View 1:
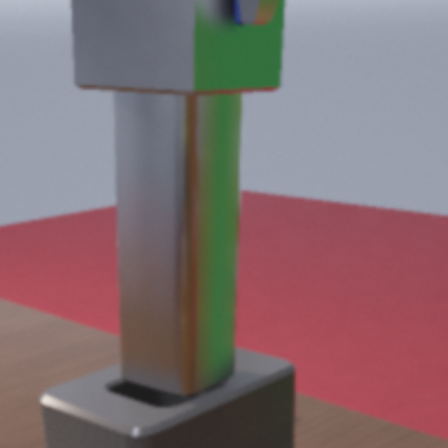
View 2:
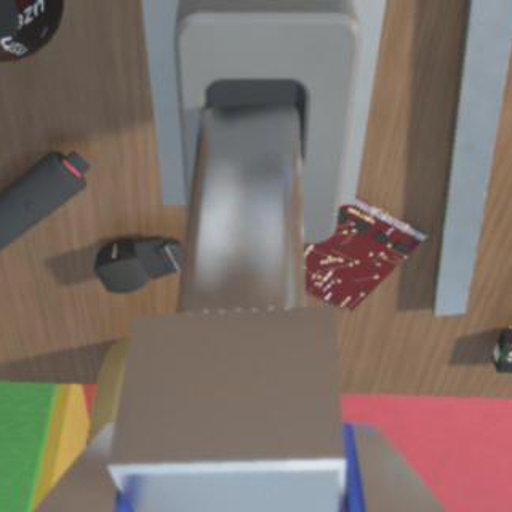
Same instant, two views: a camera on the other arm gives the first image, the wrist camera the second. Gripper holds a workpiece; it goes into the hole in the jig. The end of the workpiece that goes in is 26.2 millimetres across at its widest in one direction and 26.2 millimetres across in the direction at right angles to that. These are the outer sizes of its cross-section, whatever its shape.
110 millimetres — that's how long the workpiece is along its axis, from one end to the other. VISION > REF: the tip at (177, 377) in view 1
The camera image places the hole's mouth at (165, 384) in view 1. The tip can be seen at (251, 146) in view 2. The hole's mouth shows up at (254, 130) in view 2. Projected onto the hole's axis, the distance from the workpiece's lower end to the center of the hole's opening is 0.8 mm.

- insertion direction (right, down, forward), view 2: [0.00, -0.78, 0.62]
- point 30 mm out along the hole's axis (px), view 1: (160, 280)
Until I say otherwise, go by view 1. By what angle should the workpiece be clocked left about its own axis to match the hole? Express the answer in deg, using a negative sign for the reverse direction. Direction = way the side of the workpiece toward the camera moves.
+6
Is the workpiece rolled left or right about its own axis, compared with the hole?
right
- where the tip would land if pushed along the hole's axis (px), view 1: (177, 380)
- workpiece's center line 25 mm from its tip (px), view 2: (249, 206)
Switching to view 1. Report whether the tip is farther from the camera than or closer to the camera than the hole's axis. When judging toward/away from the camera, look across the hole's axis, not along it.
farther
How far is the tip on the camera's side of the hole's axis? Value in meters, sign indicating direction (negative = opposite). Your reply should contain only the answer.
-0.0027
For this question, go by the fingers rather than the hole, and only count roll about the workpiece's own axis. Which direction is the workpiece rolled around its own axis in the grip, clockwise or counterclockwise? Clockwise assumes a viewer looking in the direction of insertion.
counterclockwise
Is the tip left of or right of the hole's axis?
right
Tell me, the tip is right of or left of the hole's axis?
right
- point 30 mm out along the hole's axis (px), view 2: (256, 199)
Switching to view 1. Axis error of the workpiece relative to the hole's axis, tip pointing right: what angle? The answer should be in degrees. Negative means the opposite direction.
-3
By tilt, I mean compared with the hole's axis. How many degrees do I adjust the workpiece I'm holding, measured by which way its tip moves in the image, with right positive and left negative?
3°
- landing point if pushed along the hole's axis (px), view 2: (251, 145)
